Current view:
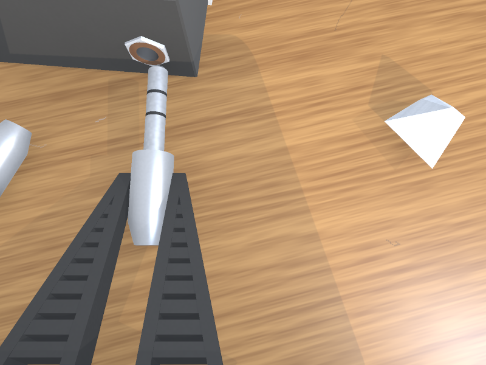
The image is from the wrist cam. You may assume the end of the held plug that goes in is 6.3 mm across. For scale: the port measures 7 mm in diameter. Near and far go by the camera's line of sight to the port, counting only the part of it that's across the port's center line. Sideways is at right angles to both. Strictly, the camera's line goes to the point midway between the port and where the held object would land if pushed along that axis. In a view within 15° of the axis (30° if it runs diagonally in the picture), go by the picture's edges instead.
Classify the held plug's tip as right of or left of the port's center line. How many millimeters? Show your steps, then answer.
Tip at (158, 68), port at (147, 54)
Gap along the axis ≈ 2.3 mm
Pushed straight in, it lands at (159, 62)
Its miss has a component of 13.4 px right
Scale that way ≈ 3.22 px/mm
Offset = 13.4 / 3.22 = 4.2 mm
=> Right, 4.2 mm

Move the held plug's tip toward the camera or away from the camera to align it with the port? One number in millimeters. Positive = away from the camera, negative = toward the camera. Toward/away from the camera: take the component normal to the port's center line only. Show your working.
Tip at (158, 68), port at (147, 54)
Gap along the axis ≈ 2.3 mm
Pushed straight in, it lands at (159, 62)
Its miss has a component of 4.8 px away from the camera
Scale that way ≈ 1.71 px/mm
Offset = 4.8 / 1.71 = 2.8 mm
=> -2.8

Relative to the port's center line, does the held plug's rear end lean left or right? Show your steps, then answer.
Tip at (158, 68)
50 mm back along its center line: (149, 218)
If it were straight, that would be at (132, 216)
The difference has a component of 18.1 px right
At about 3.47 px/mm, that's 18.1 / 3.47 = 5.2 mm
Its rear end leans asin(5.2 / 50) = 6° that way, so its tip points left
=> Right

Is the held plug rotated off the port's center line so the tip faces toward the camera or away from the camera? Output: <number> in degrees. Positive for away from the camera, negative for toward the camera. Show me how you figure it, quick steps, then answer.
Tip at (158, 68)
50 mm back along its center line: (149, 218)
If it were straight, that would be at (132, 216)
The difference has a component of 0.7 px away from the camera
At about 0.46 px/mm, that's 0.7 / 0.46 = 1.5 mm
Its rear end leans asin(1.5 / 50) = 2° that way, so its tip points toward the camera
=> -2

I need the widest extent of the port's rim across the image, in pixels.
23 px

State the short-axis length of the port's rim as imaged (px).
12 px

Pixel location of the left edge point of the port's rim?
(136, 51)

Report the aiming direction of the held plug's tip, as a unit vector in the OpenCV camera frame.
[0.00, -0.98, 0.19]

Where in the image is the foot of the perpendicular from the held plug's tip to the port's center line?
(146, 60)

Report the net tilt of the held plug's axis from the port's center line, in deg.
6°
